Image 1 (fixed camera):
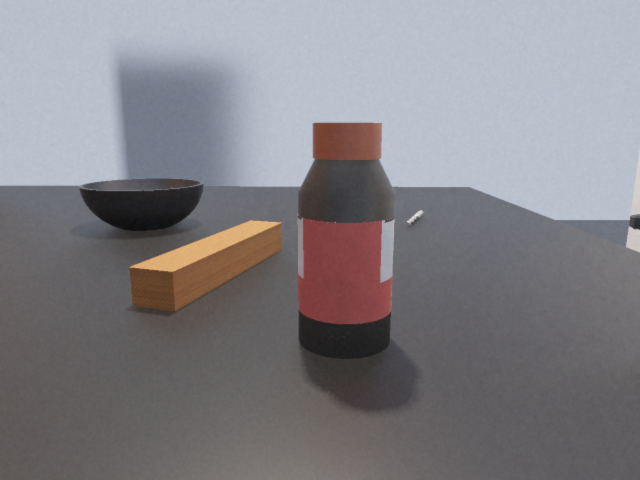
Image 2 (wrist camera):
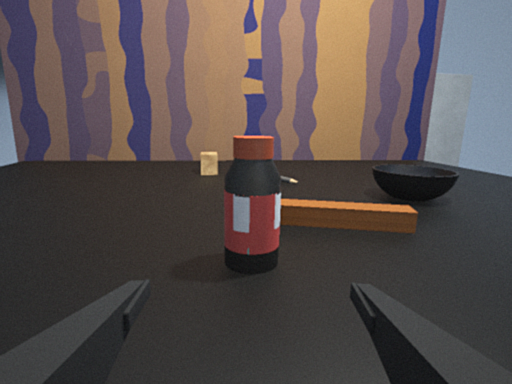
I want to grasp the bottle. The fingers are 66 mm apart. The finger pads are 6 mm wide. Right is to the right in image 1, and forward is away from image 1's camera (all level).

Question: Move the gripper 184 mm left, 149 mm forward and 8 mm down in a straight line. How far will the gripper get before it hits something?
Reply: All the way
